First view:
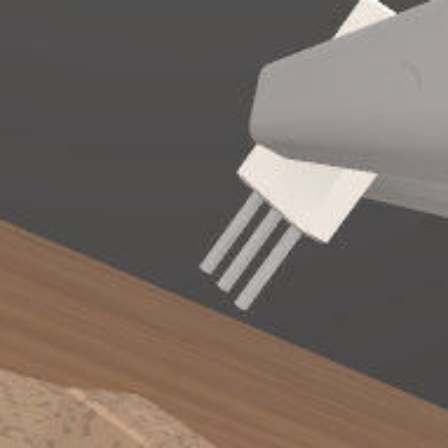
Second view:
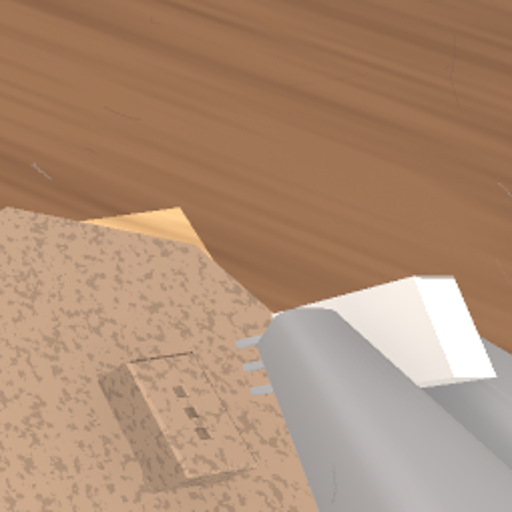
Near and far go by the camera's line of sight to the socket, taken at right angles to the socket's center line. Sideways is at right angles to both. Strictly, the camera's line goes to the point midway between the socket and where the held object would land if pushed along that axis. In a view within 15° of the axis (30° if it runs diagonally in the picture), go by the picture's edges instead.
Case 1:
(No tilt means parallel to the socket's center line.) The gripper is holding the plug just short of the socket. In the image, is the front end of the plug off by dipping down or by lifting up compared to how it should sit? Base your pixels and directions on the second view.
up

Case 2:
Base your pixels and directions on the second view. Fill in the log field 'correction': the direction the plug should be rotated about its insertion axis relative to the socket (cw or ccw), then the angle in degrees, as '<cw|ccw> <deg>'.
ccw 8

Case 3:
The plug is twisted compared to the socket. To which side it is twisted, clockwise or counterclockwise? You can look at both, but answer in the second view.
Clockwise

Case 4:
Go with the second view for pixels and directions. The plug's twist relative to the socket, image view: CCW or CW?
CW

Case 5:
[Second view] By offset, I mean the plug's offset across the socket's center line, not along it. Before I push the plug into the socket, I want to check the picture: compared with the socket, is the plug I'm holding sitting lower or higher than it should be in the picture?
higher

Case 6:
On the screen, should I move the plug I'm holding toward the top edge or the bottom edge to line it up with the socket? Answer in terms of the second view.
bottom
